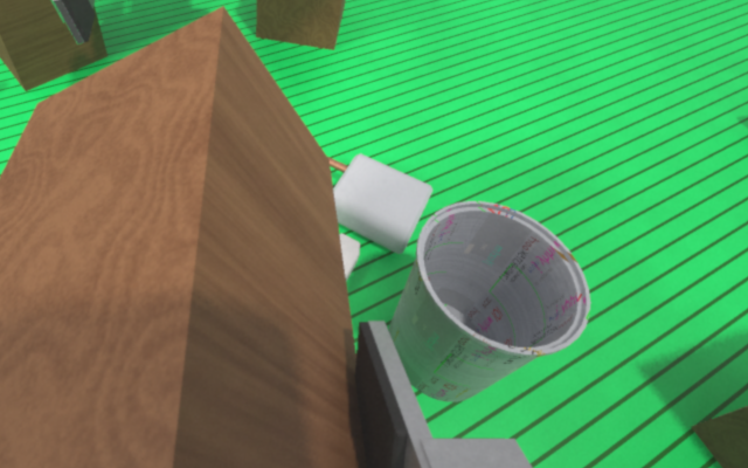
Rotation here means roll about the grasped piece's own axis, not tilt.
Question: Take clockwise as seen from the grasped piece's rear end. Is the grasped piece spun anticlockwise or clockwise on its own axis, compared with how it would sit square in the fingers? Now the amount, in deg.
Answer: Anticlockwise, 30°
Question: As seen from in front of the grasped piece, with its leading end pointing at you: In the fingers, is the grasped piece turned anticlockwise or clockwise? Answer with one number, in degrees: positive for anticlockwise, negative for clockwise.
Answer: -30
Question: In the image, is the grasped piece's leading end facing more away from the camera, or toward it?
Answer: Away
